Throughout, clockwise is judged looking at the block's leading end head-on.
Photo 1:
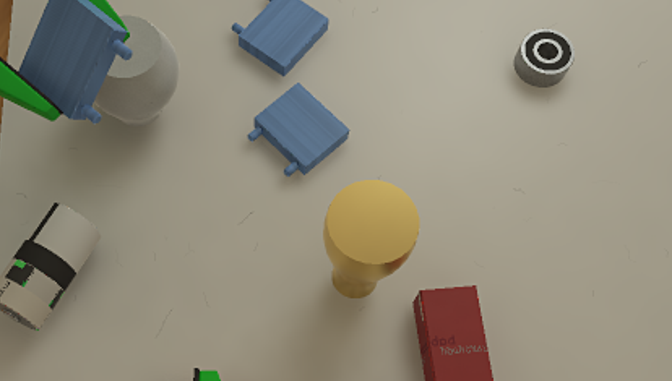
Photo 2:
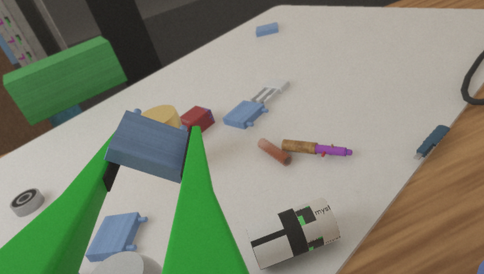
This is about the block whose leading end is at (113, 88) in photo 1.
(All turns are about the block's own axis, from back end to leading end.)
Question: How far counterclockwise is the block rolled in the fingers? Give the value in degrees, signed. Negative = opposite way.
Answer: 27.9
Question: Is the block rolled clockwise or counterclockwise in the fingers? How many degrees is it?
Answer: Counterclockwise, 27.9°
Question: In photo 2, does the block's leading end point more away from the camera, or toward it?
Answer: Away
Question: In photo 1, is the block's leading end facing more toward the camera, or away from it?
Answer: Toward
